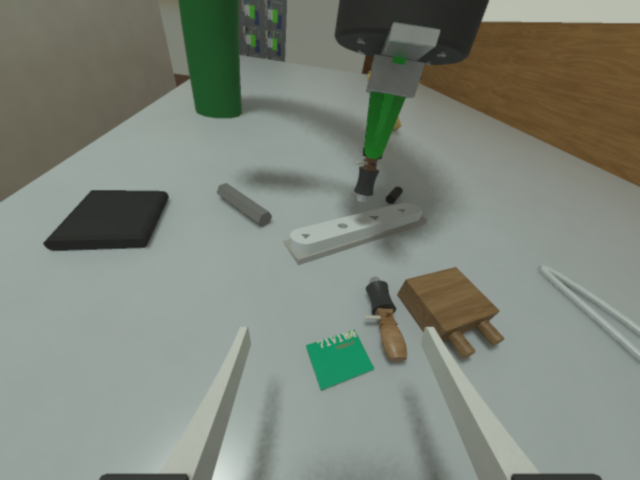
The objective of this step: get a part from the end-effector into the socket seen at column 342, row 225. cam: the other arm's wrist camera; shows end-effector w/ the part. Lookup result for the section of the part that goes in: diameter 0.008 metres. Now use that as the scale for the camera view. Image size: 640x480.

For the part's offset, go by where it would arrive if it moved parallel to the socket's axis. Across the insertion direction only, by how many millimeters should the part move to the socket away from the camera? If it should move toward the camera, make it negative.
-3 mm
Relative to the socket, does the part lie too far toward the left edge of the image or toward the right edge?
It lies too far toward the right edge.
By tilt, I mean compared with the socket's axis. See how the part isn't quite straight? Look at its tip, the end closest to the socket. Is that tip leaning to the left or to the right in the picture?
Left
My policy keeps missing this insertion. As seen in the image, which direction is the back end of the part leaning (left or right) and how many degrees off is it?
Right, 6 degrees
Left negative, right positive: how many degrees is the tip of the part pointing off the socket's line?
-6°
